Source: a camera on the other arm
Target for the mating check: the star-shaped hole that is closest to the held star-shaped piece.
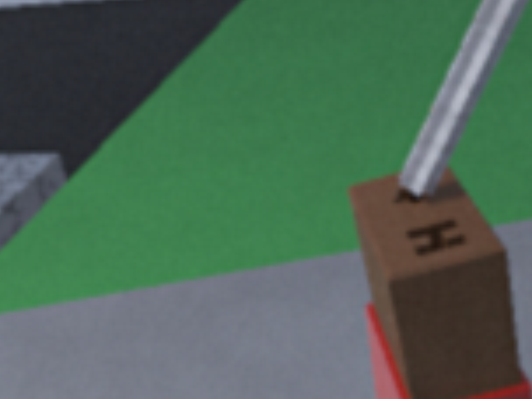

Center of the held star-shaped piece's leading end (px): (414, 187)
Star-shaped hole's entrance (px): (411, 193)
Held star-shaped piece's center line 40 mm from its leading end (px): (490, 29)
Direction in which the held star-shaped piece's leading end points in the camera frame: [-0.35, 0.82, 0.46]
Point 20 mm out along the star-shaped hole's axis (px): (399, 120)
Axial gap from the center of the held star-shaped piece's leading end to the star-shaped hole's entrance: 3.7 mm
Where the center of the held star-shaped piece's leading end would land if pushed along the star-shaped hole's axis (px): (416, 200)
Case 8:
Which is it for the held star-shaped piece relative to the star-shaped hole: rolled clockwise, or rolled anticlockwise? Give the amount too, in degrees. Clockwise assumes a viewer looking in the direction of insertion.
Can't tell exactly from this view: probably between 12.0 degrees clockwise and 32.0 degrees anticlockwise. A closer look or another angle would help.
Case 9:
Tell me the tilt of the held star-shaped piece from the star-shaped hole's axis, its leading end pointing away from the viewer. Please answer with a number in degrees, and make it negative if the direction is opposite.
-6.8
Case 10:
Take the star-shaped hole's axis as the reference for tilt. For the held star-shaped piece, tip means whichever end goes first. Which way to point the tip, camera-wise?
Away from the camera.
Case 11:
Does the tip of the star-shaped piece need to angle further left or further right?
Further right
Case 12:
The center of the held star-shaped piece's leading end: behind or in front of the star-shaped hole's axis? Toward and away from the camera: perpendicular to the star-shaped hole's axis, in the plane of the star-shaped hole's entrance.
In front
